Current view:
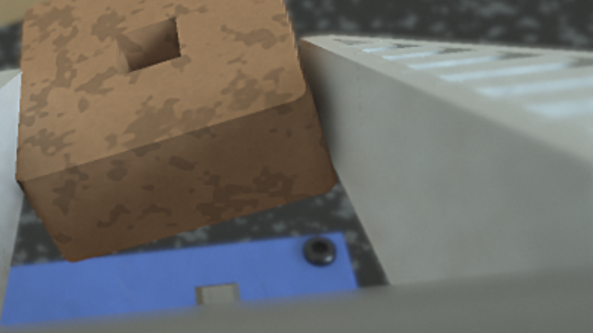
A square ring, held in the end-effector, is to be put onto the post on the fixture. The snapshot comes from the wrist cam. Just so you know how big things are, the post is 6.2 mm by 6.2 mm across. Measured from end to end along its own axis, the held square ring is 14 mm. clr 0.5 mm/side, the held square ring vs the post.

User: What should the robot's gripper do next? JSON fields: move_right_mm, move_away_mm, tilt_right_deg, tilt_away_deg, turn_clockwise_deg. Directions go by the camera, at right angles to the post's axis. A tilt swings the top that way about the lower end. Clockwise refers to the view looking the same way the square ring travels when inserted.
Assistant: {"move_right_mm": 2.4, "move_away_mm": -0.2, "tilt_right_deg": 14, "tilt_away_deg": 0, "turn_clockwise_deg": 0}

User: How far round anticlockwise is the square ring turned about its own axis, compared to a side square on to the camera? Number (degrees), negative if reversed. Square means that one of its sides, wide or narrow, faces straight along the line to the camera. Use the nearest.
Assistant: -11

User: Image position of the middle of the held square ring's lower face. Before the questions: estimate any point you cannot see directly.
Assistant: [186, 131]

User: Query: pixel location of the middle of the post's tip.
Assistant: [218, 298]

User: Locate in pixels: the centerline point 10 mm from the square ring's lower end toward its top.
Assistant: [158, 70]

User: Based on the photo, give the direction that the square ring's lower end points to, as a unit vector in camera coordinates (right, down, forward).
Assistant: [0.34, 0.74, 0.58]

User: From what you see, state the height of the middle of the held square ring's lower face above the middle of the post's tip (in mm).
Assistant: 31.8 mm

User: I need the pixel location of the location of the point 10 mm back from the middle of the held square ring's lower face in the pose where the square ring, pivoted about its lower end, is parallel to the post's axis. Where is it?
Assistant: [180, 67]

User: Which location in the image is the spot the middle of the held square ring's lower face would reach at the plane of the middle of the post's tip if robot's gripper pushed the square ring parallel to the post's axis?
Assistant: [201, 298]
